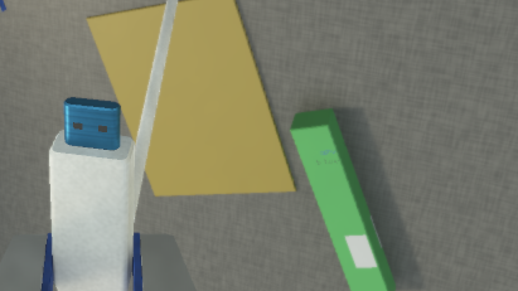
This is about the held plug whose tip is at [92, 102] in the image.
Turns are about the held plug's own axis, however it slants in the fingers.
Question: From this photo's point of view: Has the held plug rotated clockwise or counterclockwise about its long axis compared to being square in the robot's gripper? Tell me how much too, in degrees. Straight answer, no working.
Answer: 11 deg clockwise
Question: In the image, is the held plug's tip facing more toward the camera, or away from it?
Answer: toward
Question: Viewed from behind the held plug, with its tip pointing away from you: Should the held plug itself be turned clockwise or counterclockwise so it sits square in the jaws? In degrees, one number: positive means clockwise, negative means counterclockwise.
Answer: +11
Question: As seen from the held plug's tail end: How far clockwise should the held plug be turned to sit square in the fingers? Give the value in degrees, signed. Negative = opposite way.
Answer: +11
